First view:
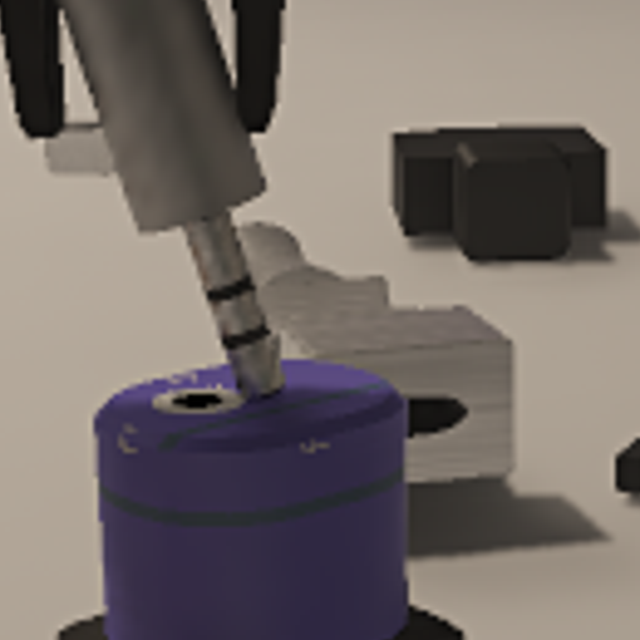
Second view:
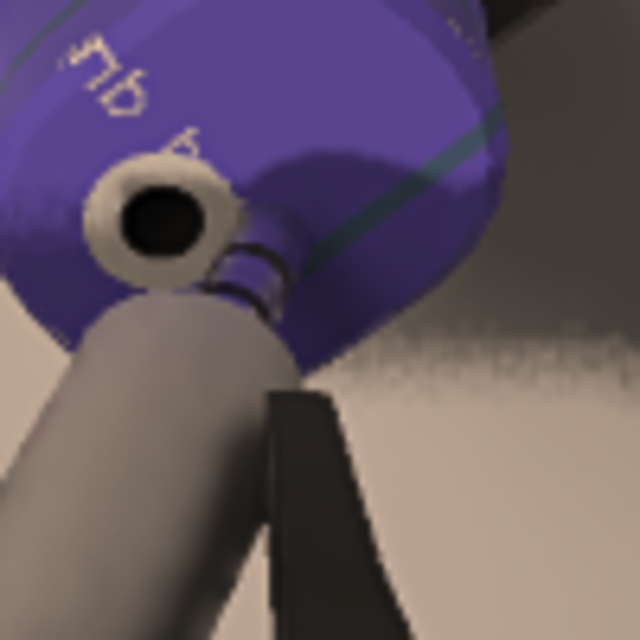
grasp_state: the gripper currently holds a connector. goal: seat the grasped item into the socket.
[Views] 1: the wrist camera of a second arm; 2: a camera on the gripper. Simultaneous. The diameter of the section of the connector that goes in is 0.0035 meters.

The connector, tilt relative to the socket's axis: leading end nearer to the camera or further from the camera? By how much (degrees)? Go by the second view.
2° further

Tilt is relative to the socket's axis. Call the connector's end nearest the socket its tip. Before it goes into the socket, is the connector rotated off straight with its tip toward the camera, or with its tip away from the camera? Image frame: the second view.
It's rotated with its tip away from the camera.

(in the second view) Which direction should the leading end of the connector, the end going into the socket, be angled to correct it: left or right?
left

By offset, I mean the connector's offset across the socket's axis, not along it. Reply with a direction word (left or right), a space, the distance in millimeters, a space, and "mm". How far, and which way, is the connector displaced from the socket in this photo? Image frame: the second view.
right 5 mm

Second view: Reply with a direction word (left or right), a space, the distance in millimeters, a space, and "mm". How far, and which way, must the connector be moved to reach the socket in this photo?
left 5 mm

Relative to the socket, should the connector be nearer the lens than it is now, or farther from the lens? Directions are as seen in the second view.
Nearer

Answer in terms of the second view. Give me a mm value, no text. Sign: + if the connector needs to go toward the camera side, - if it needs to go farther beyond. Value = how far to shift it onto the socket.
1

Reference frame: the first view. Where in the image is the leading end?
(265, 394)

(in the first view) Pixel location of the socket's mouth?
(198, 401)

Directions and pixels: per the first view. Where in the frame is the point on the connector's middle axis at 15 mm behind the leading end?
(198, 196)

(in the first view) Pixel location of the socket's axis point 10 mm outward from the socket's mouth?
(192, 264)

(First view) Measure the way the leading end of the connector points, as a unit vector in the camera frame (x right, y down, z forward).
[0.32, 0.92, 0.22]

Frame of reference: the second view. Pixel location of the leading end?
(275, 233)

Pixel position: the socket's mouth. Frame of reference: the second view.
(161, 221)

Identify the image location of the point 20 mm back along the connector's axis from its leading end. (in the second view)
(149, 474)

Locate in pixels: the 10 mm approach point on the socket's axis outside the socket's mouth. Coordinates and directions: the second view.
(165, 341)

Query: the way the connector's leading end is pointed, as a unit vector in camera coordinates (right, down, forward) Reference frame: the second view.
[0.26, -0.52, 0.81]

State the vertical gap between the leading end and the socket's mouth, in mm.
0

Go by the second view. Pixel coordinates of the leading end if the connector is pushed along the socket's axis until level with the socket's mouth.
(275, 227)

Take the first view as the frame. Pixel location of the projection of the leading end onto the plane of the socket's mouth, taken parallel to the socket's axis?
(265, 401)

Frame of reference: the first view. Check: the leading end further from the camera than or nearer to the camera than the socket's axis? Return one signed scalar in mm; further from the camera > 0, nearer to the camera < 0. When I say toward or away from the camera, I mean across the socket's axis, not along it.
-1

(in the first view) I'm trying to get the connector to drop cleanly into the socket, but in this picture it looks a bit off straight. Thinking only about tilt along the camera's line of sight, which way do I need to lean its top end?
Toward the camera

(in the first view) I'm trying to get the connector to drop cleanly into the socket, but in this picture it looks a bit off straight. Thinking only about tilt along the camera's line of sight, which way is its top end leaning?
Away from the camera
